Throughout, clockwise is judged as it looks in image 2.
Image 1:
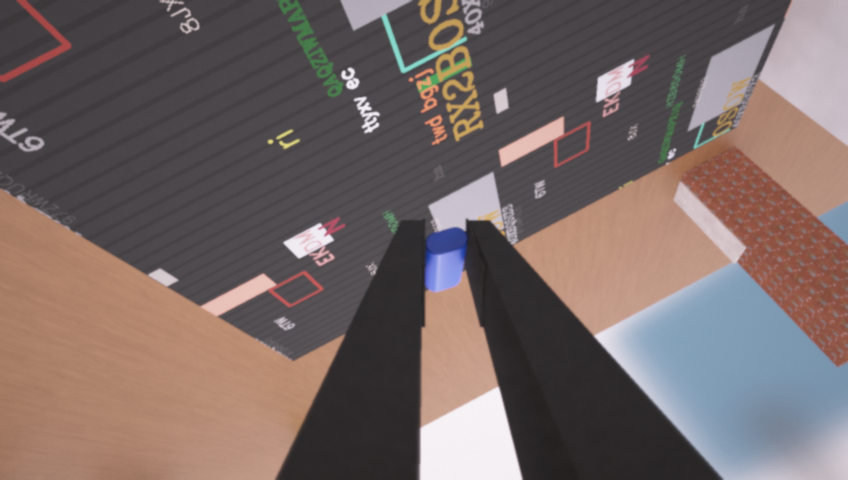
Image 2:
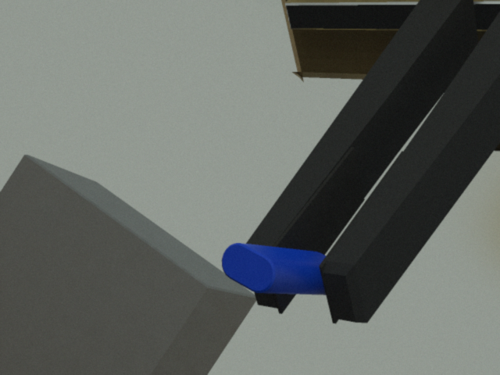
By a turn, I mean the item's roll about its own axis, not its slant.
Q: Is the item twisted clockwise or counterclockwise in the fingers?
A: Clockwise
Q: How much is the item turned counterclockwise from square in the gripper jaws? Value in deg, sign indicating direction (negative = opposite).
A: -18
